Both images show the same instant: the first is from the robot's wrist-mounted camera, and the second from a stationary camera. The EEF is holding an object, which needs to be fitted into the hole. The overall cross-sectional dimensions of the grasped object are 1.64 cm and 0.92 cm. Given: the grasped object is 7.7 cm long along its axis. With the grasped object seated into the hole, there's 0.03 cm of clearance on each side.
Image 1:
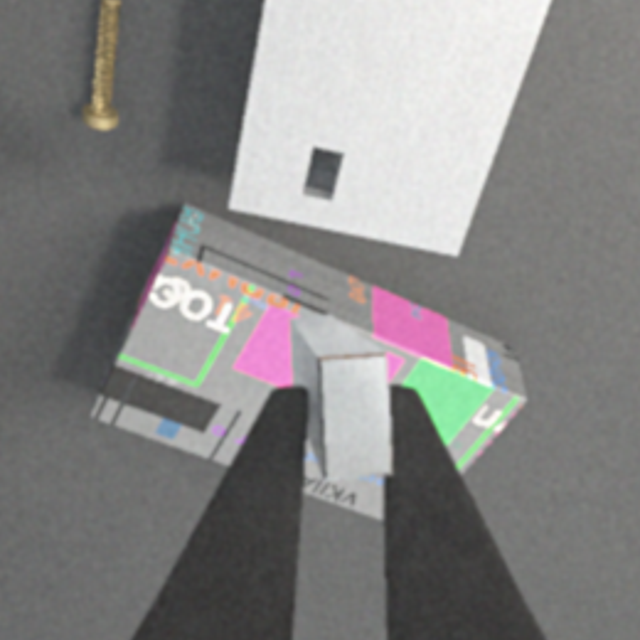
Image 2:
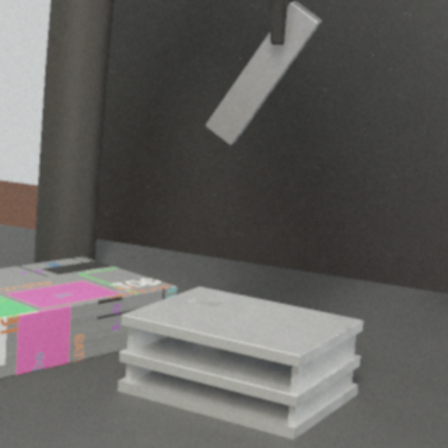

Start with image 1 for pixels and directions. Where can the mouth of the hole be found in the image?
(322, 174)

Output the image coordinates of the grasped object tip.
(311, 353)

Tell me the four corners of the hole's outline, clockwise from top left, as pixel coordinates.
(312, 146), (344, 153), (332, 201), (301, 194)

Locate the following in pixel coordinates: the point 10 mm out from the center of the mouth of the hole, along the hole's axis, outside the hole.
(321, 190)

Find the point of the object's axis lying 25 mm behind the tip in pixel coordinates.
(321, 367)

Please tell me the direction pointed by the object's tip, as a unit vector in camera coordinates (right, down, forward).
[-0.14, -0.04, 0.99]

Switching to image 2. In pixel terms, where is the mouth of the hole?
(205, 302)

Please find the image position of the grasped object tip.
(220, 133)

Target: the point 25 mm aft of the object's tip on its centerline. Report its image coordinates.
(247, 95)

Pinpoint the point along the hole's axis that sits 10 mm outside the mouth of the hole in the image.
(206, 283)

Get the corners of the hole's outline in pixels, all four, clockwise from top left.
(186, 301), (195, 297), (223, 303), (214, 307)

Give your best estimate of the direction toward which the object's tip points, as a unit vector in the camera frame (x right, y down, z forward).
[-0.53, 0.75, 0.39]

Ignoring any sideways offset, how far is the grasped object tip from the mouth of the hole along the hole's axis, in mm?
89 mm

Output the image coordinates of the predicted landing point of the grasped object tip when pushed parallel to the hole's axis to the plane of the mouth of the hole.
(209, 303)

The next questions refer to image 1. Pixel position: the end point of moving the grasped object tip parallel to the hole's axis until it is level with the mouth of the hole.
(325, 166)

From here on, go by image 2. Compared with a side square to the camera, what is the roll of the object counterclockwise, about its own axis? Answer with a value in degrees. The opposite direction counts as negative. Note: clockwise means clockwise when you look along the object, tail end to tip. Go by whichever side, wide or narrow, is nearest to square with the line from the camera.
-8

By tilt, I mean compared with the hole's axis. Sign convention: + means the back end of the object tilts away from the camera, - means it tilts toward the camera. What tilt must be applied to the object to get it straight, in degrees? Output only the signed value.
+18

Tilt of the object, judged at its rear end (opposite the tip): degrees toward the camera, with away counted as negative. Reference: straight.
18°

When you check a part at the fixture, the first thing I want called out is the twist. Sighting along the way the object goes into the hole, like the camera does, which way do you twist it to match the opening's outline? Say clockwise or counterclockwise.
clockwise

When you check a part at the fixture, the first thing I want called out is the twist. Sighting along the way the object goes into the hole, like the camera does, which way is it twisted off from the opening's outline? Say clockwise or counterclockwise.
counterclockwise

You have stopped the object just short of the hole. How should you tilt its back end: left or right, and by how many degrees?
Left, 29°

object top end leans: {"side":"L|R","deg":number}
{"side":"R","deg":29}

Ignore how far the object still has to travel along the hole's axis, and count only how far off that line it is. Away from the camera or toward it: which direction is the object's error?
Toward the camera.

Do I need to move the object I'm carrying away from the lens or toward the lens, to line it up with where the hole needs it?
I need to move it away from the lens.
